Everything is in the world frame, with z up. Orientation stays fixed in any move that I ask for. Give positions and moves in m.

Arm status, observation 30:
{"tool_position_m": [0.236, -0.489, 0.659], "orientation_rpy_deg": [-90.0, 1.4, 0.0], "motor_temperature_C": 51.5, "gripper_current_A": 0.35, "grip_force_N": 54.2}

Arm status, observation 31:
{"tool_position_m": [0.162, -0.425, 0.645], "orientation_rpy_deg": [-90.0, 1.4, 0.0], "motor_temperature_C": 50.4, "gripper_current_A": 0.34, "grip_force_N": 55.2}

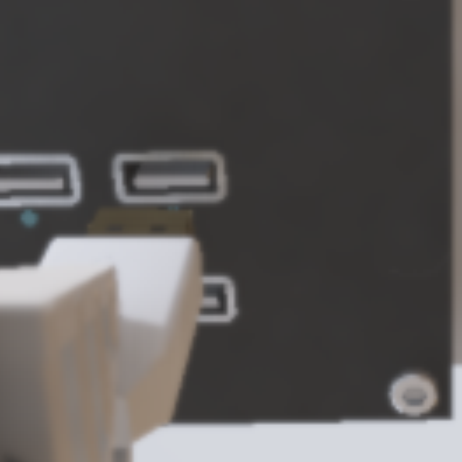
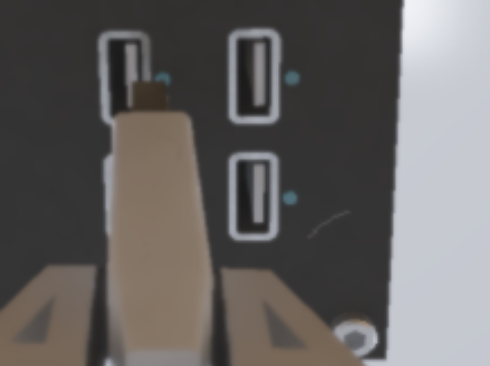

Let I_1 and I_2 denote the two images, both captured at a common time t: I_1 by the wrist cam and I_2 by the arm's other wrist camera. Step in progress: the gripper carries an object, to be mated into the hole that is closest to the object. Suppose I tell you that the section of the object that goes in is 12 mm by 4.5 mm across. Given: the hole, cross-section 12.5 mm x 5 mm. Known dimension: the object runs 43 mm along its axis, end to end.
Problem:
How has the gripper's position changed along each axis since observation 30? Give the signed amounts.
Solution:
[-0.074, 0.064, -0.014]
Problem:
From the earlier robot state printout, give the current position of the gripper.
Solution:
[0.162, -0.425, 0.645]
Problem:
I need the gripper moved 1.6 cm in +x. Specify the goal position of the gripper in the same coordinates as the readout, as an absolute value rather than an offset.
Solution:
[0.178, -0.425, 0.645]
